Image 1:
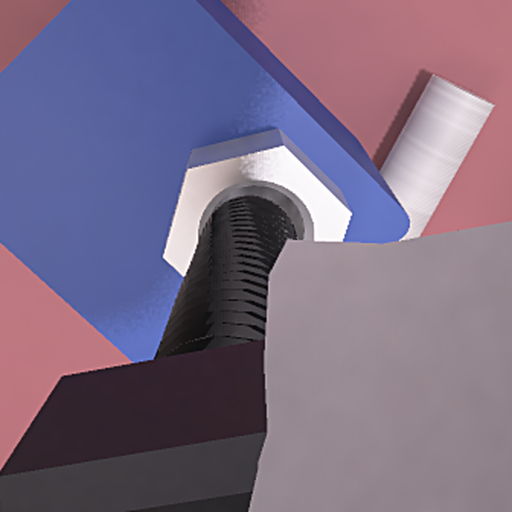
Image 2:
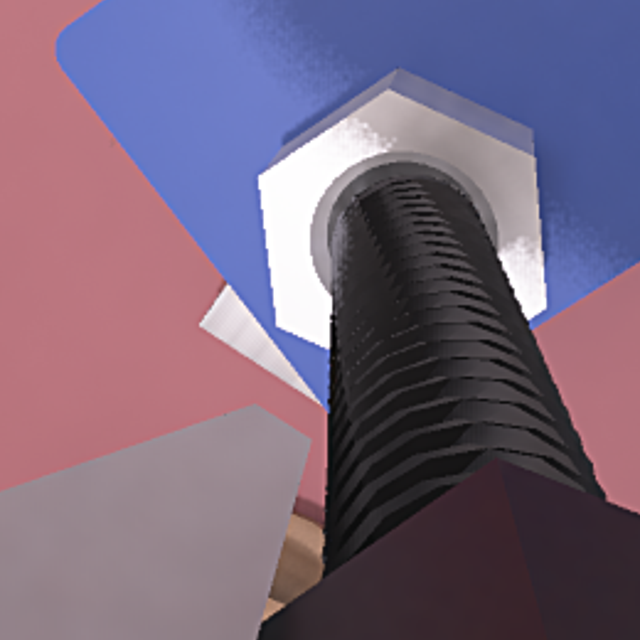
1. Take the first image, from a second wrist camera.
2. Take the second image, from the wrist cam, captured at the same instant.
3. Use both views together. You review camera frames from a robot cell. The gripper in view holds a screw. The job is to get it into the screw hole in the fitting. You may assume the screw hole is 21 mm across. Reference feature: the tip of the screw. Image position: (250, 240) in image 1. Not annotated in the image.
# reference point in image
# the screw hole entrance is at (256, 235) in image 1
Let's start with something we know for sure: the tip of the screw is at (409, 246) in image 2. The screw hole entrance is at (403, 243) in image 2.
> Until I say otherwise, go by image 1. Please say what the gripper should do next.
Swing the screw's back end 3° right and 9° farther from the camera, pivoting on its leading end. Shift the screw 1 mm right and 1 mm farther from the camera. Then push it straight in.
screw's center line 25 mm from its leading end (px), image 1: (244, 286)
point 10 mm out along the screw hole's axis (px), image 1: (258, 258)
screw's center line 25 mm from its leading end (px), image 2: (426, 330)
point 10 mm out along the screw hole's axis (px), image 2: (395, 274)
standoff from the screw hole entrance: 4 mm
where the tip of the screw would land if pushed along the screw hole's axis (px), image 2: (413, 233)
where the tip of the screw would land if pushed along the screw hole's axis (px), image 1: (249, 231)
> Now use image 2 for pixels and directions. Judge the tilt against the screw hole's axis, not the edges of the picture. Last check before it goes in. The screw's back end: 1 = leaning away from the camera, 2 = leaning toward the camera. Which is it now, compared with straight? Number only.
2
